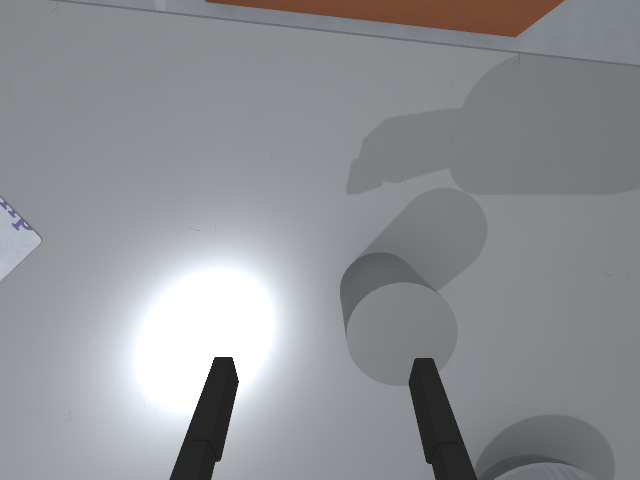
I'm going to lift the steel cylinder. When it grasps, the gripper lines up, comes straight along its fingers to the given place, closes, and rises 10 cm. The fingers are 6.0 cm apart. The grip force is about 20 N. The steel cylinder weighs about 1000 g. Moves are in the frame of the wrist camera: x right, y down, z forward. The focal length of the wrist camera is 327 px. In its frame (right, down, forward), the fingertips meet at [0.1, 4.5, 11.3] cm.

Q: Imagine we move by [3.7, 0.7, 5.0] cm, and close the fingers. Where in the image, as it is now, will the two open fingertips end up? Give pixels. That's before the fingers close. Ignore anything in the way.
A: [335, 343] and [456, 344]

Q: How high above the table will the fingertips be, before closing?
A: 5.2 cm

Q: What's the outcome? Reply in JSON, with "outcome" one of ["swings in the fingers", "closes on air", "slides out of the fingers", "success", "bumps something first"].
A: {"outcome": "success"}

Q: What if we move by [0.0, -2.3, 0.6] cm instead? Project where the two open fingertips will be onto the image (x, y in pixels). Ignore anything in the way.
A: [240, 300] and [406, 301]

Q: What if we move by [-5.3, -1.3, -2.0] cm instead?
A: [29, 351] and [241, 352]

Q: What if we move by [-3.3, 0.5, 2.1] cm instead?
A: [167, 361] and [314, 362]

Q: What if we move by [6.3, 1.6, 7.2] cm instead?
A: [379, 347] and [486, 347]
